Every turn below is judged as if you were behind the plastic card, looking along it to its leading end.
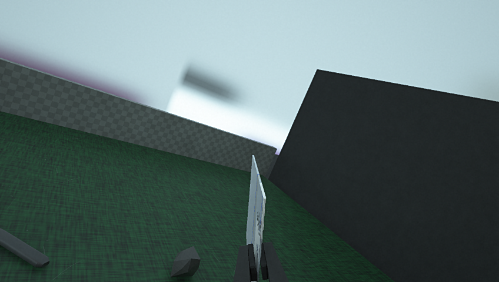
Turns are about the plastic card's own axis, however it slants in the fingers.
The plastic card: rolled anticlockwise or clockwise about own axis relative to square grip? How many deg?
11° clockwise
